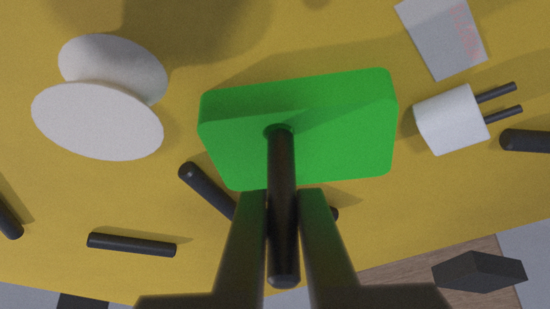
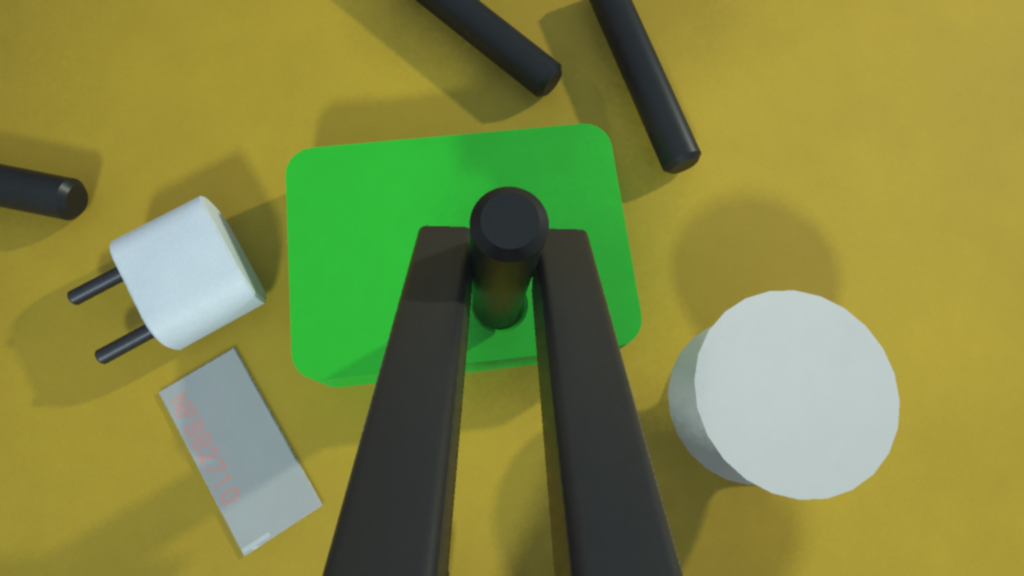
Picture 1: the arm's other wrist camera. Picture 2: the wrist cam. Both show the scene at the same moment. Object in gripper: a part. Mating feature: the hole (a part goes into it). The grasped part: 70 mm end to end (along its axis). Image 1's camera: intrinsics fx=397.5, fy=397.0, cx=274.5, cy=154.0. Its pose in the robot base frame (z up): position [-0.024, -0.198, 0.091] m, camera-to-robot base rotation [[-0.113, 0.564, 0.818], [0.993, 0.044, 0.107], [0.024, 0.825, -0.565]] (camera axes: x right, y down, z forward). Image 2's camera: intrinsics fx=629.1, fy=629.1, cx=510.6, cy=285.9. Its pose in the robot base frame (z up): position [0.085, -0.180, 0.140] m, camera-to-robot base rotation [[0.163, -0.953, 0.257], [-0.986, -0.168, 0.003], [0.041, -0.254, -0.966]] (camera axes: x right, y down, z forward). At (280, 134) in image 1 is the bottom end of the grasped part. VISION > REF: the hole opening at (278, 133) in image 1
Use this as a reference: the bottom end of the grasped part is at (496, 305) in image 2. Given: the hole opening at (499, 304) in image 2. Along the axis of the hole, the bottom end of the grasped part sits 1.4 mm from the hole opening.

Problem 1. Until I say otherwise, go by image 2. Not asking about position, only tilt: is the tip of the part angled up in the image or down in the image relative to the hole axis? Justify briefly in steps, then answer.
Tip at (496, 305)
50 mm back along its center line: (504, 255)
If it were straight, that would be at (501, 244)
The difference has a component of 10.5 px down in the image
At about 5.14 px/mm, that's 10.5 / 5.14 = 2.0 mm
Its rear end leans asin(2.0 / 50) = 2° that way, so its tip points up in the image
So: up
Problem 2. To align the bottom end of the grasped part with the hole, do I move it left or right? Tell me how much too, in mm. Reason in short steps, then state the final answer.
Tip at (496, 305), hole at (499, 304)
Gap along the axis ≈ 1.4 mm
Pushed straight in, it lands at (496, 306)
Its miss has a component of 3.4 px left
Scale that way ≈ 3.78 px/mm
Offset = 3.4 / 3.78 = 0.9 mm
So: 0.9 mm right
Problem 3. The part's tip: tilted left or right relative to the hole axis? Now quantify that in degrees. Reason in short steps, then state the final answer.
Tip at (496, 305)
50 mm back along its center line: (504, 255)
If it were straight, that would be at (501, 244)
The difference has a component of 3.2 px right
At about 5.4 px/mm, that's 3.2 / 5.4 = 0.6 mm
Its rear end leans asin(0.6 / 50) = 1° that way, so its tip points left
So: 1 deg left
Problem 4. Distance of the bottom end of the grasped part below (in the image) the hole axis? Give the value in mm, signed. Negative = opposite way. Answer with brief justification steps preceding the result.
Tip at (496, 305), hole at (499, 304)
Gap along the axis ≈ 1.4 mm
Pushed straight in, it lands at (496, 306)
Its miss has a component of 2.1 px down in the image
Scale that way ≈ 3.68 px/mm
Offset = 2.1 / 3.68 = 0.6 mm
So: 0.6
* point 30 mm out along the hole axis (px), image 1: (280, 189)
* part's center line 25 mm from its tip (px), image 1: (281, 179)
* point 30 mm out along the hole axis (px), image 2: (502, 273)
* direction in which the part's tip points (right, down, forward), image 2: [-0.05, 0.21, 0.98]
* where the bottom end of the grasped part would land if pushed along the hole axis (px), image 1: (280, 132)
